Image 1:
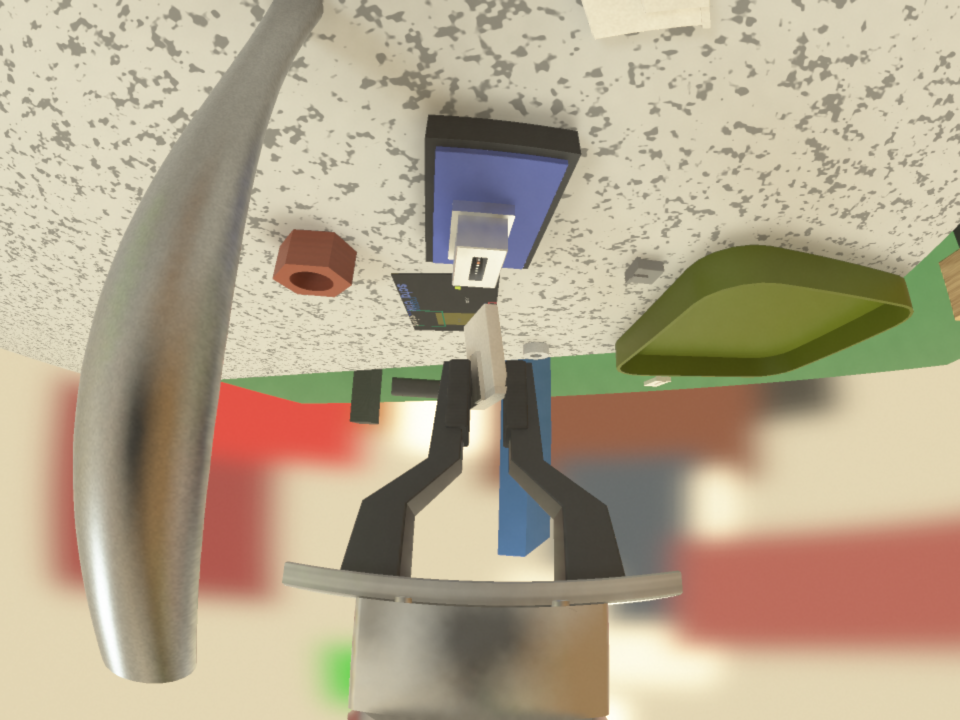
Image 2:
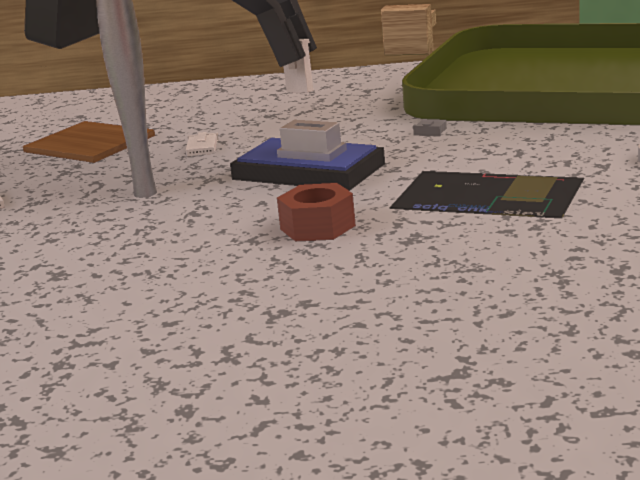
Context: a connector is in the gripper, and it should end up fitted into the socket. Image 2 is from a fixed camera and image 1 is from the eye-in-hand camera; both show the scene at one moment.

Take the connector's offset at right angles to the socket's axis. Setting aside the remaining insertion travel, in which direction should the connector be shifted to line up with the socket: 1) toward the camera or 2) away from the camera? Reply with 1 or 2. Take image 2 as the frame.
1
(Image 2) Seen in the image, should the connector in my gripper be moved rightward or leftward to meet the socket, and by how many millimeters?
Rightward, 3 mm
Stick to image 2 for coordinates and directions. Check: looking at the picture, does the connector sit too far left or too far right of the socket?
Too far left
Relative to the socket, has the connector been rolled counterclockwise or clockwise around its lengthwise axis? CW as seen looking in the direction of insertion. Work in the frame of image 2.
Clockwise
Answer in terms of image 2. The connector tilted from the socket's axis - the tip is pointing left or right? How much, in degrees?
Right, 1 degree
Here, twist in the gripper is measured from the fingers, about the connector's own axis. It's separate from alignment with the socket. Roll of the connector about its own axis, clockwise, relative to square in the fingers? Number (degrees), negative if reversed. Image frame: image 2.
24
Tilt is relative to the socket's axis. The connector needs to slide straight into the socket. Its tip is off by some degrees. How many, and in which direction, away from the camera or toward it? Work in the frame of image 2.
8 degrees, toward the camera.
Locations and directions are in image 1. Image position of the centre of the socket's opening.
x=477, y=269
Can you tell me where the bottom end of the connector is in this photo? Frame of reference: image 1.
x=479, y=316
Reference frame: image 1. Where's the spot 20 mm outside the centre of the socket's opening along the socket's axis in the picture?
x=475, y=325
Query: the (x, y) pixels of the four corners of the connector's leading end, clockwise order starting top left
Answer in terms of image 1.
x=484, y=302, x=497, y=304, x=476, y=327, x=463, y=326
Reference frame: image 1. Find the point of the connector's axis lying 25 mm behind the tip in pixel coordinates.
x=488, y=394
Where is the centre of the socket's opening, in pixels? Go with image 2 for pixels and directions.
x=309, y=125
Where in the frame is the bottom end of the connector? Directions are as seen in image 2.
x=300, y=91
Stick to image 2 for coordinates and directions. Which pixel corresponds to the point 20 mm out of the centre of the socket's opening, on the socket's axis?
x=305, y=89
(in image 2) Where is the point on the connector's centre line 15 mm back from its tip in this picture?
x=296, y=63
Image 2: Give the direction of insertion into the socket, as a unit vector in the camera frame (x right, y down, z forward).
[0.10, 0.92, 0.38]
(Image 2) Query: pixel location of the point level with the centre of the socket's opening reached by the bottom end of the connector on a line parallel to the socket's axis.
x=303, y=124
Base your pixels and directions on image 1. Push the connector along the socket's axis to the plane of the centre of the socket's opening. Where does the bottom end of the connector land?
x=481, y=264
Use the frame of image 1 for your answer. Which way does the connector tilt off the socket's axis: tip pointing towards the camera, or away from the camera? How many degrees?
Away, 5 degrees
